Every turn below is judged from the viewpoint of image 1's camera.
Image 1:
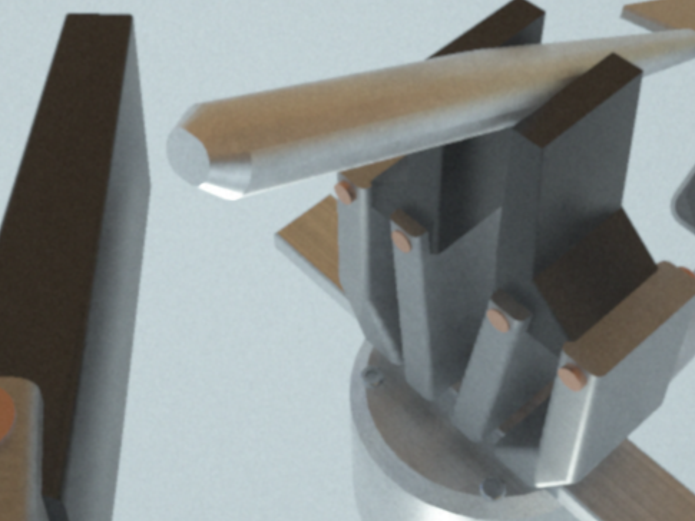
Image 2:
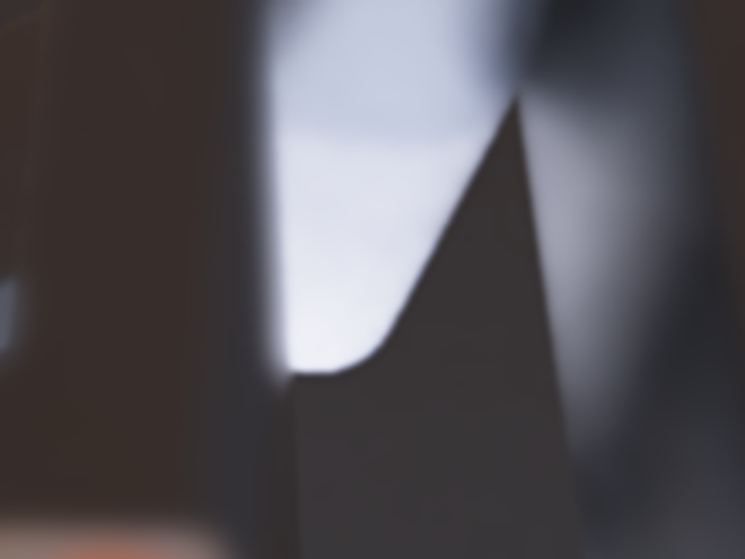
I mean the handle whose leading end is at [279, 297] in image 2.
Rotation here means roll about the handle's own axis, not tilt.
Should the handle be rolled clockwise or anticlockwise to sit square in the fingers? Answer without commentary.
Clockwise
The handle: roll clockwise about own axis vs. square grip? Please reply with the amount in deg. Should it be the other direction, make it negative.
-6
